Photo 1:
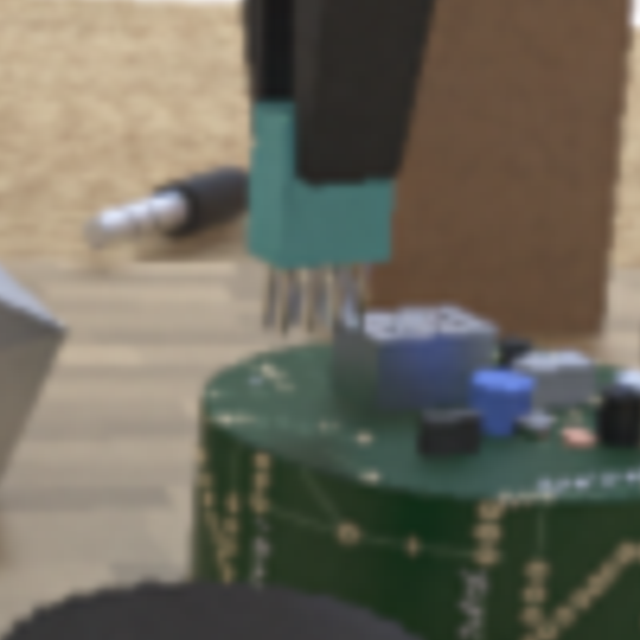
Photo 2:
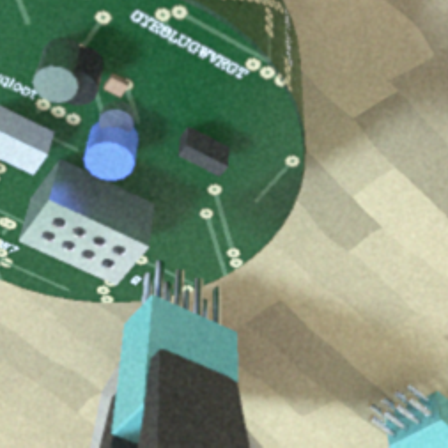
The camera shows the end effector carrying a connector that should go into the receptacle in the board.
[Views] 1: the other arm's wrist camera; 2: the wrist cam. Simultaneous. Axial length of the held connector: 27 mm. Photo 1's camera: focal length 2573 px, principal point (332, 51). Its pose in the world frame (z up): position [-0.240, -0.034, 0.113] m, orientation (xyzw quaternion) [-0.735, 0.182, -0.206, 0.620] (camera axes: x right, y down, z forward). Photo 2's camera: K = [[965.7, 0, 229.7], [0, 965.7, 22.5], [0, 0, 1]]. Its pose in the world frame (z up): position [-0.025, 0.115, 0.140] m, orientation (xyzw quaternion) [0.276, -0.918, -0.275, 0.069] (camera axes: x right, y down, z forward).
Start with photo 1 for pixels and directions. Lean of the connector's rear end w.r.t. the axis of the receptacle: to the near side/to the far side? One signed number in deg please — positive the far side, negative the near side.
-1

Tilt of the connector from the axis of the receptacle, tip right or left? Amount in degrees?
Right, 2°

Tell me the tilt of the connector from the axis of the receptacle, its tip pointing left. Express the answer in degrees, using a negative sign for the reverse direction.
-2

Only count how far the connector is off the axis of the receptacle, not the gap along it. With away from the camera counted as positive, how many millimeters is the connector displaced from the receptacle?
-11.4 mm

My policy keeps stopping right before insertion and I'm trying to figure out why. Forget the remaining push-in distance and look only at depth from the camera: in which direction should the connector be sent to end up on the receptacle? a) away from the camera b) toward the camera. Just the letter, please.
a
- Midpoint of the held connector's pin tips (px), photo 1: (314, 327)
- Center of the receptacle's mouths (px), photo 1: (416, 322)
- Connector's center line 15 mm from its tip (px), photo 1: (320, 204)
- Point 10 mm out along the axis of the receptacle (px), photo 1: (422, 244)
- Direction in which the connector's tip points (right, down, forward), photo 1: [-0.05, 0.99, 0.16]
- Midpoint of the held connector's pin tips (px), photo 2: (183, 282)
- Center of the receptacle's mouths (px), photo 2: (83, 243)
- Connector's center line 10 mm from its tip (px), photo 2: (180, 335)
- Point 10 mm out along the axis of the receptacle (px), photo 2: (73, 294)
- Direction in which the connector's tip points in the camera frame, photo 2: [0.00, -0.56, 0.83]
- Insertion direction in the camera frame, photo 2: [0.03, -0.54, 0.84]
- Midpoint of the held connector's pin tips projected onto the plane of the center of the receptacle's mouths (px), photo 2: (183, 276)
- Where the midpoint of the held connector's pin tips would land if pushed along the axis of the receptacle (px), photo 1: (313, 337)
